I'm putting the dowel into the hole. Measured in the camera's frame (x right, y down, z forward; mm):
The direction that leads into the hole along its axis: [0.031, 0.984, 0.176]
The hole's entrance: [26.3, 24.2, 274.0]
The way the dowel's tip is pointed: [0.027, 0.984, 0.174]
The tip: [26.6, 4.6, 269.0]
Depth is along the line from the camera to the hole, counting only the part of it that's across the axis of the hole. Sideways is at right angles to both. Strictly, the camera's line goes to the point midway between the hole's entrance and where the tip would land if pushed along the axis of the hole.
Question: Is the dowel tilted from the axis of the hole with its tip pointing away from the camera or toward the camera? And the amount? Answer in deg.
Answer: 0 deg
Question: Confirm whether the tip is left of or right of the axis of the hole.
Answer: Right
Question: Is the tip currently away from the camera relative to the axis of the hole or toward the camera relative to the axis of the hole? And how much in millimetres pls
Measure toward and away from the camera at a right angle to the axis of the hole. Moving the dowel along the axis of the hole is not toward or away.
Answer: Toward, 1.4 mm
